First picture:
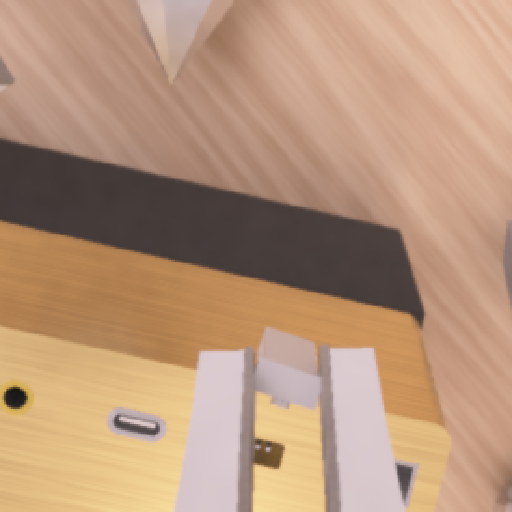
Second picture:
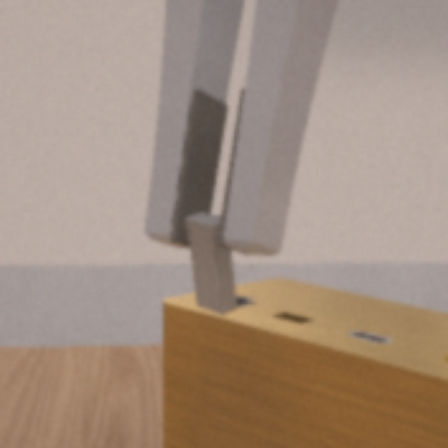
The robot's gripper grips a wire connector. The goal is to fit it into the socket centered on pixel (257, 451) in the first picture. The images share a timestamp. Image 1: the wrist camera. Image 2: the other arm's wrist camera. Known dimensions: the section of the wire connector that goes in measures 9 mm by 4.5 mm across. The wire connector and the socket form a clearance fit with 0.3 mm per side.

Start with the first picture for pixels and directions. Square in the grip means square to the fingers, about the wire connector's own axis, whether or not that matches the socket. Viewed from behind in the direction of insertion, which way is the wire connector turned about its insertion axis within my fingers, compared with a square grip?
Clockwise
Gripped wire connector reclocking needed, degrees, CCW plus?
+19°
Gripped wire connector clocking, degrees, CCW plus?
-19°
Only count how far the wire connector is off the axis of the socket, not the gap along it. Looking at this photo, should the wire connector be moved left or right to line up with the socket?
It should be moved left.
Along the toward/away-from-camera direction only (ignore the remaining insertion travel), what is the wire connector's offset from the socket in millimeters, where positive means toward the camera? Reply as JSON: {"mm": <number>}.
{"mm": 23}
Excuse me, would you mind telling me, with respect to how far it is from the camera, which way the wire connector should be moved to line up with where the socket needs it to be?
Farther from the camera
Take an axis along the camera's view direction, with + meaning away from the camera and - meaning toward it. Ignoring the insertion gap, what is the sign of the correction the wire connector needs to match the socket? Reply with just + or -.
+
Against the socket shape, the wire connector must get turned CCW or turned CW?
CCW
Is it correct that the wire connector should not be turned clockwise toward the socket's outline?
Yes
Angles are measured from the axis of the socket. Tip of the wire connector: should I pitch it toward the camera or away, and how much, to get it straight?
Toward, 10°
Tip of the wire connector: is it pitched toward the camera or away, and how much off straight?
Away, 10°
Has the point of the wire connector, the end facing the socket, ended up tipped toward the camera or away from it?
Away from it
